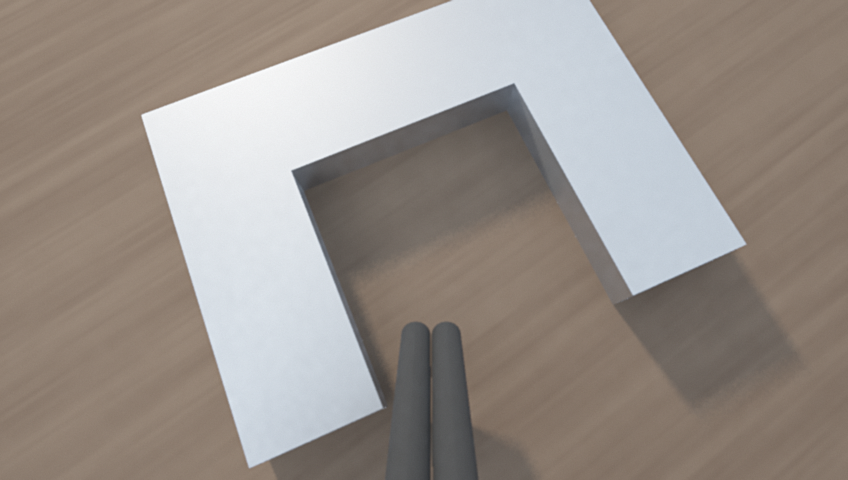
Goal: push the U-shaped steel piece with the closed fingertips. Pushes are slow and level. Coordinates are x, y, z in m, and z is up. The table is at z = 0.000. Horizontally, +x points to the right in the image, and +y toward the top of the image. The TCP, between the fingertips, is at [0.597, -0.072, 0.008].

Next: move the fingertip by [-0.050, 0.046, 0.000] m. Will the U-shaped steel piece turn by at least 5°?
Yes

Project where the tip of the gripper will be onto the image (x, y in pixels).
[218, 167]

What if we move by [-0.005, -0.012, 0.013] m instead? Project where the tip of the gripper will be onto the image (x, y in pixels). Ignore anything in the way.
[406, 432]

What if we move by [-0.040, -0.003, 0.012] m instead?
[214, 379]

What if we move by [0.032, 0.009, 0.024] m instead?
[623, 304]

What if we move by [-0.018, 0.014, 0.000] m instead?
[347, 298]
